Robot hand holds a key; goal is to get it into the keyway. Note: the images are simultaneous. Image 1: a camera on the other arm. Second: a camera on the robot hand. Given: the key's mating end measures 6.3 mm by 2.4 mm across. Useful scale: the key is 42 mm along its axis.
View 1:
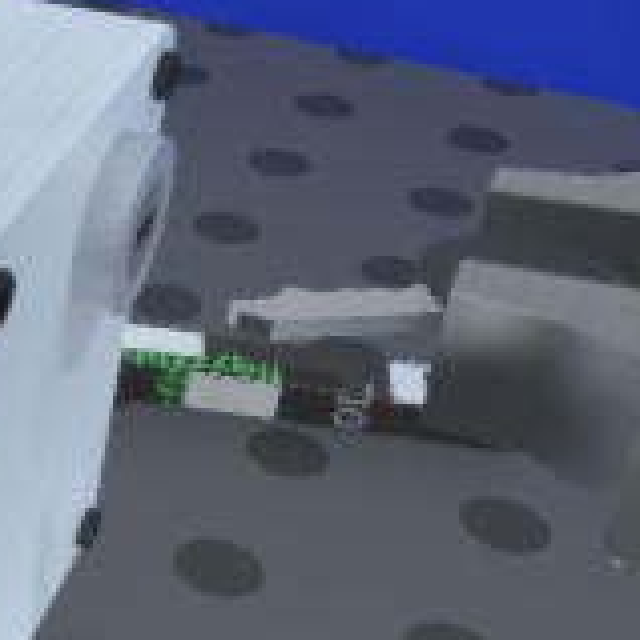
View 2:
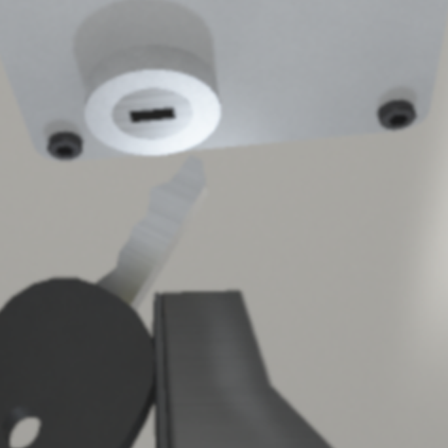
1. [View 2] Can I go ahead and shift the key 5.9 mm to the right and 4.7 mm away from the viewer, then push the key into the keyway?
Not yet. That move goes the wrong way. Tilt the key's back end 33° to the right and 3° toward the viewer, pivoting on its tip. Move the key 5.9 mm to the left and 4.7 mm away from the viewer. Then slide it straight in.
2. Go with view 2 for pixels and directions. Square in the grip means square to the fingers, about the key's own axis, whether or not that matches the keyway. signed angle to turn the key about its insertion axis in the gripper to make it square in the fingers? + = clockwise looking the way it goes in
+11°
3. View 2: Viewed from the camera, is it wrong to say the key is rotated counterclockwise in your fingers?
No
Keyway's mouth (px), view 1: x=144, y=228
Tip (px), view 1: x=233, y=315
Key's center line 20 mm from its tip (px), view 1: x=418, y=304
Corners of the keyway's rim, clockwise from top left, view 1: x=156, y=203, x=151, y=226, x=133, y=254, x=137, y=230
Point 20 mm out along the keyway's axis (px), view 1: x=332, y=272
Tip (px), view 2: x=197, y=162
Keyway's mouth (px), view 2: x=152, y=114
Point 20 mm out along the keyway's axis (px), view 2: x=156, y=237
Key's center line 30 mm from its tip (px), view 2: x=66, y=366
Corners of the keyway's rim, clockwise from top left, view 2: x=128, y=110, x=174, y=106, x=176, y=118, x=131, y=123
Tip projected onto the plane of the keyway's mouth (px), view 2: x=191, y=92
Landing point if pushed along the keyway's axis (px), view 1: x=122, y=287
